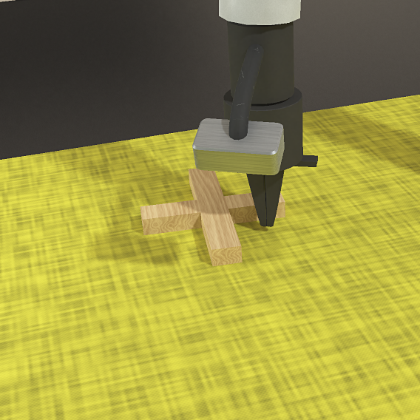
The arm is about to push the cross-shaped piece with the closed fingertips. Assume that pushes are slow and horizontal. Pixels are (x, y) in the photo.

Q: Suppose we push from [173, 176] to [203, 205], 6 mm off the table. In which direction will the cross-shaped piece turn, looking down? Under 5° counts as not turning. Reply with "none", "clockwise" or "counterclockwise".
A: clockwise
